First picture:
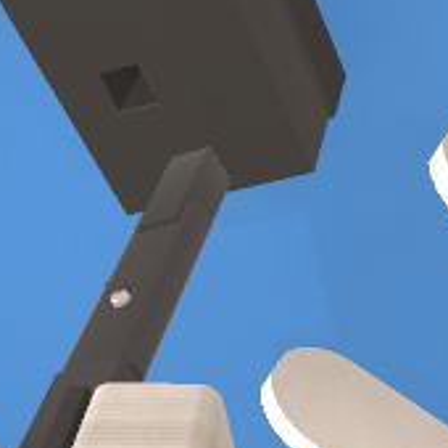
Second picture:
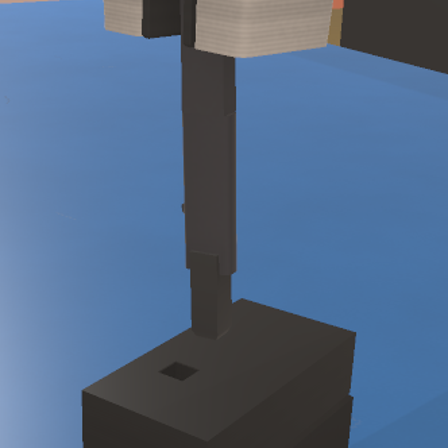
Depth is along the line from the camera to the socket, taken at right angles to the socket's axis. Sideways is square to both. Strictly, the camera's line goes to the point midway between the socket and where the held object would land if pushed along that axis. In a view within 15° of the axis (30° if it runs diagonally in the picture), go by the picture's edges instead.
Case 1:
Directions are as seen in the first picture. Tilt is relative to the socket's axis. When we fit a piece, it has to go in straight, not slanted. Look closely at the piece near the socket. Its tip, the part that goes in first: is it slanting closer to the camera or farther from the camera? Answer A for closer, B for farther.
A

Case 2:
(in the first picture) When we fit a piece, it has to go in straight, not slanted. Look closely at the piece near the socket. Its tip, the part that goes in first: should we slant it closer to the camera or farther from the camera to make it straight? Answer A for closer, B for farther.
B

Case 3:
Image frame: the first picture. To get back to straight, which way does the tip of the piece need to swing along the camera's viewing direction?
Away from the camera

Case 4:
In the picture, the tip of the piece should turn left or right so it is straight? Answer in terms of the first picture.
left

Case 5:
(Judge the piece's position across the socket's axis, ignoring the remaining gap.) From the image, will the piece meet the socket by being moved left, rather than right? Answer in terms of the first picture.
Yes
